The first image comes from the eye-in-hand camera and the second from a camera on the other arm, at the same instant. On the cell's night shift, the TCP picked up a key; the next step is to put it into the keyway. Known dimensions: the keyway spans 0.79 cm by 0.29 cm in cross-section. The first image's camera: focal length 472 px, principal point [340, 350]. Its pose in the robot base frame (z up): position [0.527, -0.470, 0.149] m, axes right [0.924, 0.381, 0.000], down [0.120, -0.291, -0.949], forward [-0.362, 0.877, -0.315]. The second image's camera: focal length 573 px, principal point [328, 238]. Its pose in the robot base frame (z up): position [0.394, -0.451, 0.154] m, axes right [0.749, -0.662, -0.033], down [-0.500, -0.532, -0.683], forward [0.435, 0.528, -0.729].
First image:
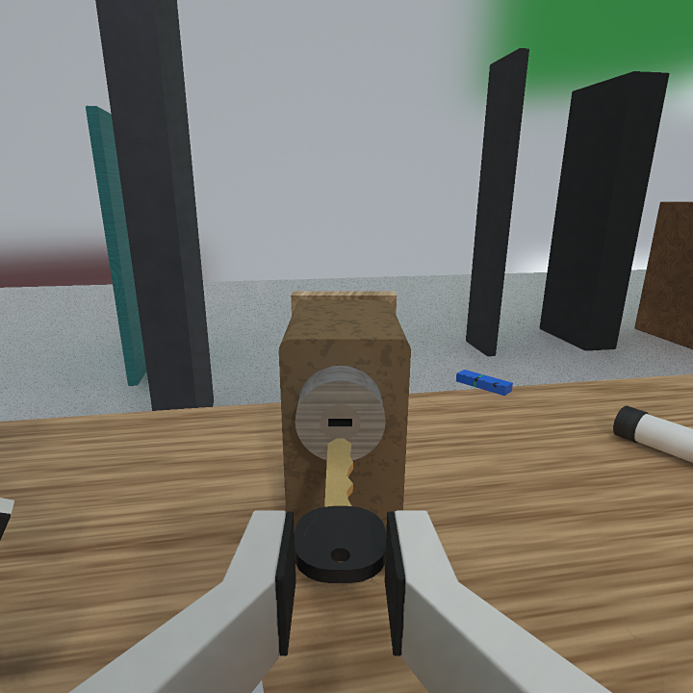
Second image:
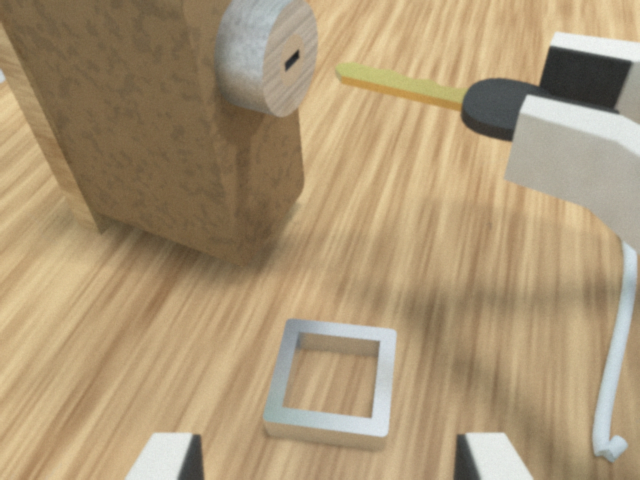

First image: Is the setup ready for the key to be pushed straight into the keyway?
Yes. It's lined up and straight, so slide it straight in.

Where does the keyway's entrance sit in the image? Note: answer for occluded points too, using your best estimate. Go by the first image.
[340, 422]

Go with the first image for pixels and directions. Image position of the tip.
[340, 441]

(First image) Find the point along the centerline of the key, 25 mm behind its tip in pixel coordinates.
[340, 491]

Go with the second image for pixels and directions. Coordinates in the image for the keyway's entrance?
[292, 60]

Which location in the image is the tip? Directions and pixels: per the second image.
[337, 69]

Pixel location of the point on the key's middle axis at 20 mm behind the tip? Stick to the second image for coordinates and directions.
[412, 87]

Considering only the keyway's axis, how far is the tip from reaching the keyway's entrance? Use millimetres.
13.0 mm

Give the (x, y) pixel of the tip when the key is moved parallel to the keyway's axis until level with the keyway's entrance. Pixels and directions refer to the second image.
[292, 59]

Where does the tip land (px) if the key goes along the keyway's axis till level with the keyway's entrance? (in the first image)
[340, 422]

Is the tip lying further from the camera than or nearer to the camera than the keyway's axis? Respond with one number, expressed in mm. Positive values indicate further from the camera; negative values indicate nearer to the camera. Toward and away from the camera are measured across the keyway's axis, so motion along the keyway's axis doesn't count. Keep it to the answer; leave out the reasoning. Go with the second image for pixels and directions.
-0.1

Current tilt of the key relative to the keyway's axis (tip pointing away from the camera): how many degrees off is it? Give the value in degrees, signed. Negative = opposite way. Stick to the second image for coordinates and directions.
0
